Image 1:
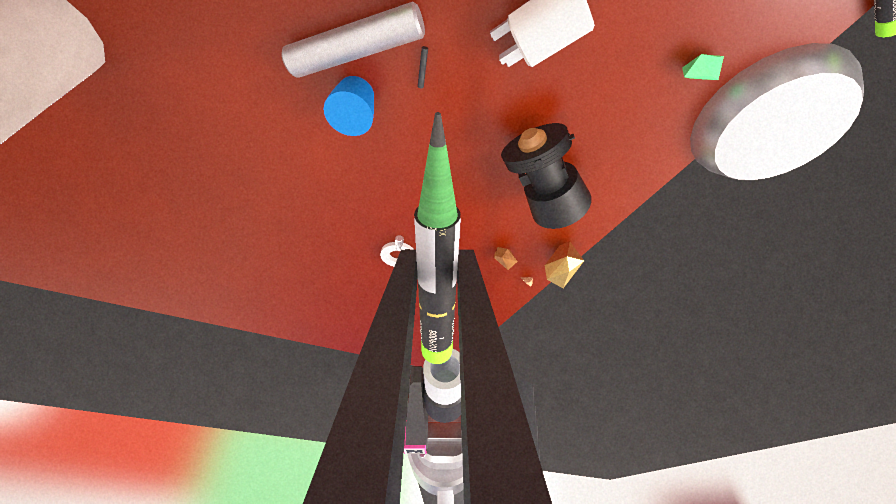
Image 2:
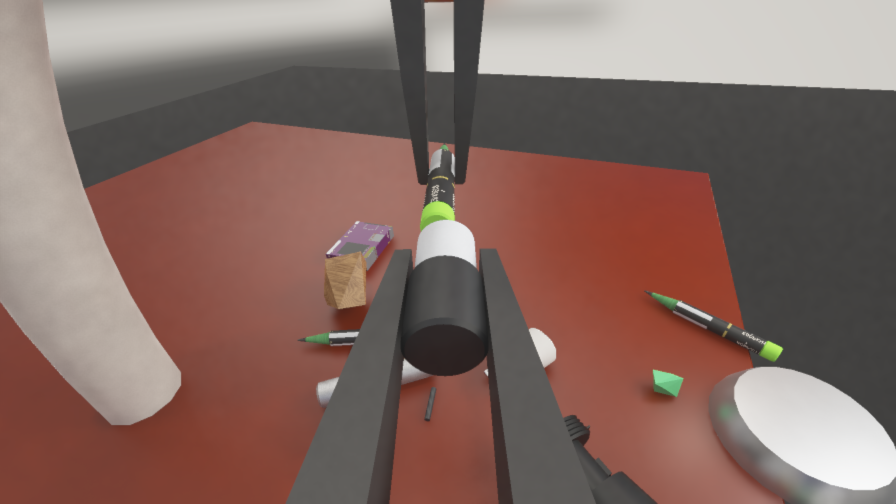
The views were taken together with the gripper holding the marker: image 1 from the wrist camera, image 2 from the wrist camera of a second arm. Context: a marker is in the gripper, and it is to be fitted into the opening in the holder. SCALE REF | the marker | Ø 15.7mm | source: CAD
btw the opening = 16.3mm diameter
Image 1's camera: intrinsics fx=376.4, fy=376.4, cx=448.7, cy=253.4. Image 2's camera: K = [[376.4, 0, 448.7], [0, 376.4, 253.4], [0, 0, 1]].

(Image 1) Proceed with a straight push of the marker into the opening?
Not yet. Tilt the marker's tail end 4 degrees toward the camera, pivoting on its leading end. Move the marker 4.2 mm right and 2.4 mm toward the camera. Then slide it straight in.
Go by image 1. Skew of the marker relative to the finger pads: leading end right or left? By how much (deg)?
Left, 1 degree
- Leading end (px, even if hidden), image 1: (436, 350)
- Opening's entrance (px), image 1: (445, 367)
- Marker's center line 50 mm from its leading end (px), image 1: (437, 290)
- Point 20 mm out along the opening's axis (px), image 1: (445, 351)
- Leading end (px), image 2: (437, 228)
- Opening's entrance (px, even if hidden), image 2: (446, 244)
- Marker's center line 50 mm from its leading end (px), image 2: (440, 185)
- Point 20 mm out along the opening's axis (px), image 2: (446, 219)
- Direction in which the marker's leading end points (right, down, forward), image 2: [-0.02, 0.54, -0.84]
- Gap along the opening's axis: 15.9 mm
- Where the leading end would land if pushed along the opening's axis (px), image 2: (436, 248)
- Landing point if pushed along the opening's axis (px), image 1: (437, 363)
